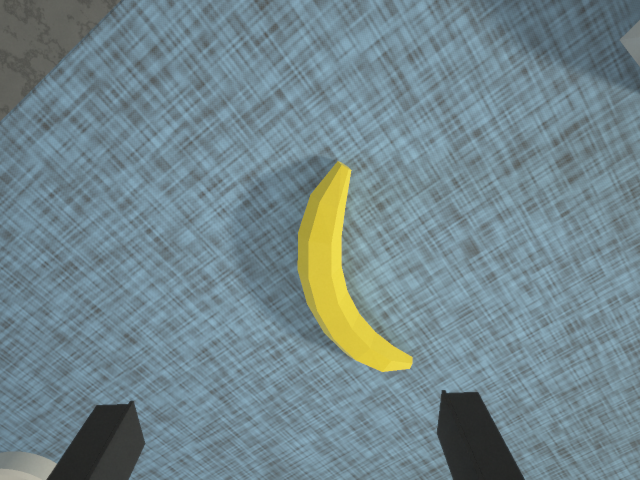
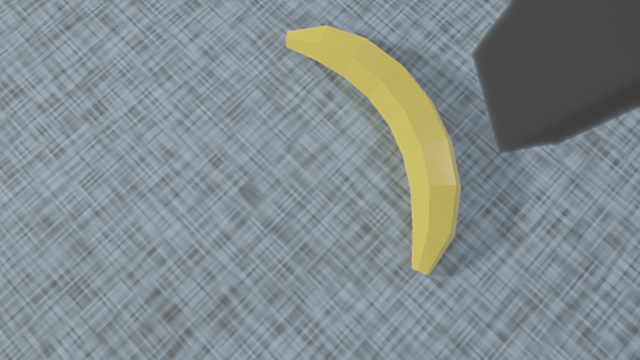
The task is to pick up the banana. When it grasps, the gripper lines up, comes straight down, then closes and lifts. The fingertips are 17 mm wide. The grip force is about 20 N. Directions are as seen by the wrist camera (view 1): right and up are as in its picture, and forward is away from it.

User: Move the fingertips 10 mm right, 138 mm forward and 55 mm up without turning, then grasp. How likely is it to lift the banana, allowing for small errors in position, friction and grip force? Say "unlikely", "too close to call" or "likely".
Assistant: too close to call

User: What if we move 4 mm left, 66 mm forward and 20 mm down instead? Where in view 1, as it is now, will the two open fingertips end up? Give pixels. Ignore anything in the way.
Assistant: (197, 399) and (387, 393)

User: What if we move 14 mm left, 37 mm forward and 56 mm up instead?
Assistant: (149, 233) and (374, 225)

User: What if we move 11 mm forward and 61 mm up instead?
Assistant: (156, 217) and (428, 208)
